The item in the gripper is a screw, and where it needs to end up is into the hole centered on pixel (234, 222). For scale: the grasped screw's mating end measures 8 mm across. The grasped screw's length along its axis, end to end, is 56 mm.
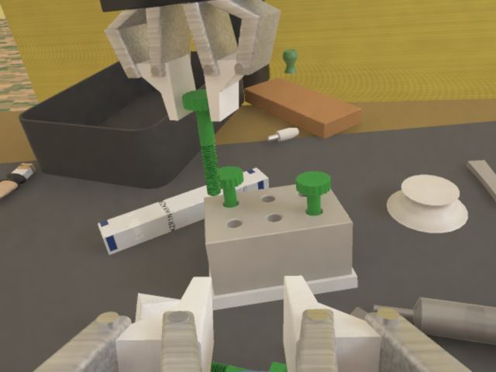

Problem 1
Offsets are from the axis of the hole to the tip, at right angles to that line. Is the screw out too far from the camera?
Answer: Yes

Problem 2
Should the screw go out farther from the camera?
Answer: No

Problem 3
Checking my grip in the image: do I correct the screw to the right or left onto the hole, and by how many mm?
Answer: Right, 8.6 mm
